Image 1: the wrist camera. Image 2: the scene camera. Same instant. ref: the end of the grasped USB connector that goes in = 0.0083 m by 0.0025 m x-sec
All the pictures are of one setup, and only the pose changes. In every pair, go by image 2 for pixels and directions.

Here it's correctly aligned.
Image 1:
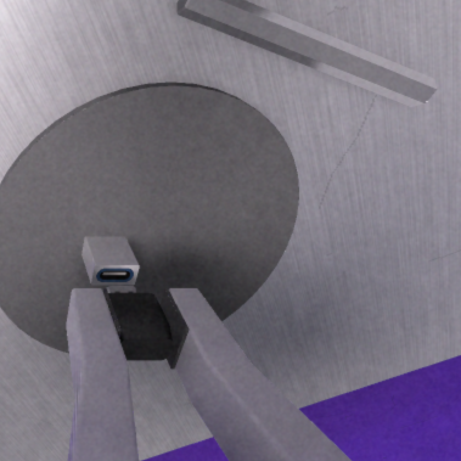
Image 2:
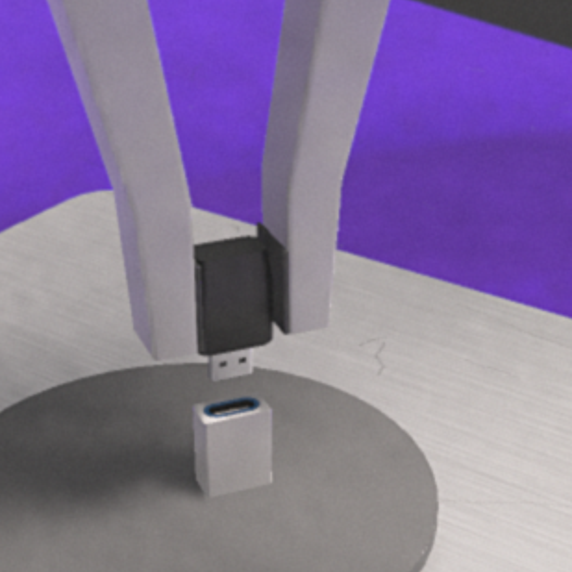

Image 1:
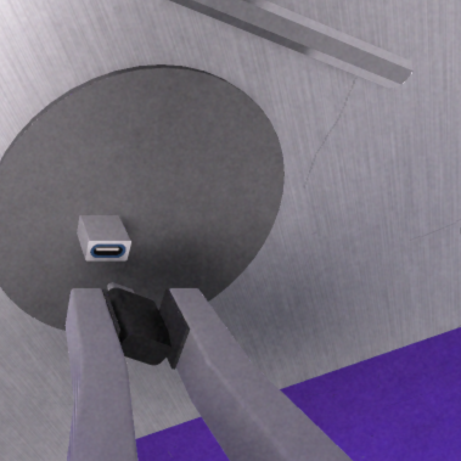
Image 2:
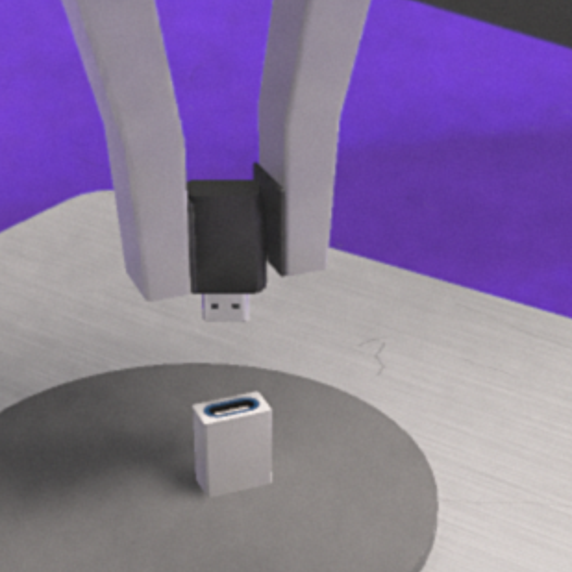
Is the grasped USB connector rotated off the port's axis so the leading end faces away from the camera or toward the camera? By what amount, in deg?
0°

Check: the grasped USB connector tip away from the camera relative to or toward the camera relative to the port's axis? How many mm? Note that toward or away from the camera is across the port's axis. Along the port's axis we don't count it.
away, 2 mm

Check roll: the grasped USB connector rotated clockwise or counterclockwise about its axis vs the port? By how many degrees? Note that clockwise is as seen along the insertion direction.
clockwise, 23°
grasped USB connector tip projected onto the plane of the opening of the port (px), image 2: (228, 403)
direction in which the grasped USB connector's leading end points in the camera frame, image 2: [0.01, 0.85, 0.52]

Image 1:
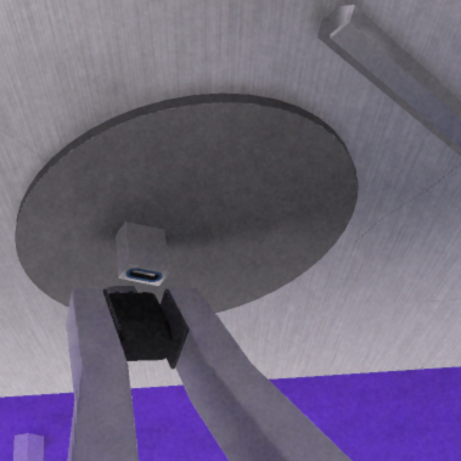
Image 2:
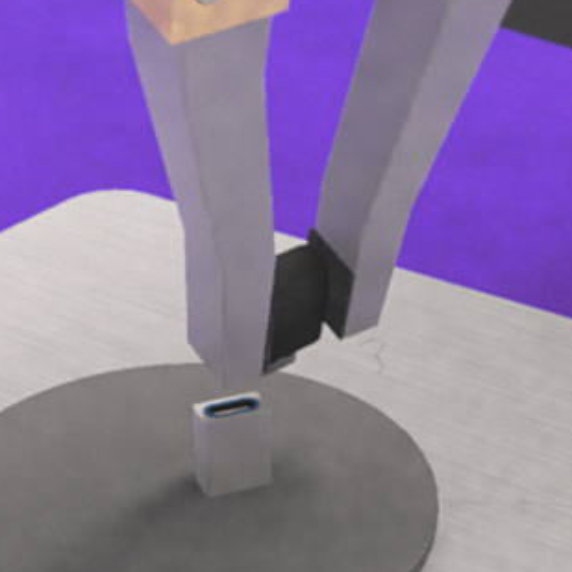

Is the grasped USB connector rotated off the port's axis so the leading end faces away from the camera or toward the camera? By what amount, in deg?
away, 19°

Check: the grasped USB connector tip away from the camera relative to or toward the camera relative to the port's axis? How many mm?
away, 2 mm

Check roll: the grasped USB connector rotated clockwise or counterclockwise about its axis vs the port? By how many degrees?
counterclockwise, 14°
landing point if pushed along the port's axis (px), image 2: (275, 401)
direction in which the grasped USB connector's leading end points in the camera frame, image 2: [-0.09, 0.64, 0.77]

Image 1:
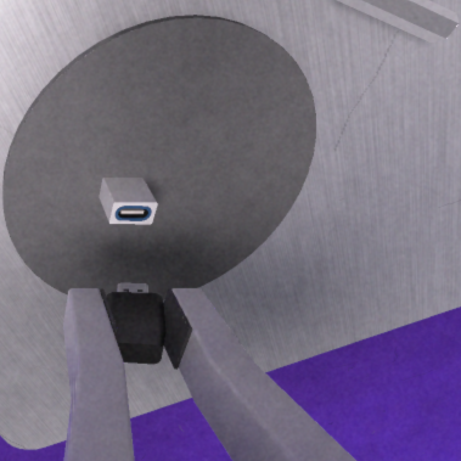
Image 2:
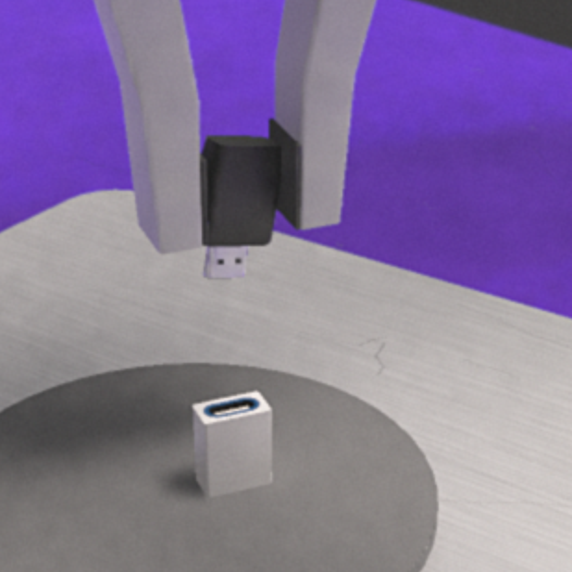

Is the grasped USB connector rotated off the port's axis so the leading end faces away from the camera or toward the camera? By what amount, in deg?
toward, 8°

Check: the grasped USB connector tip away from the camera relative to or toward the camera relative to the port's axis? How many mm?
away, 11 mm

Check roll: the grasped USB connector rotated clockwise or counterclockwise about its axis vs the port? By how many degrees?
counterclockwise, 8°
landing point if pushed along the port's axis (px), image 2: (226, 377)
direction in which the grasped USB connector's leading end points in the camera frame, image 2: [-0.15, 0.91, 0.39]
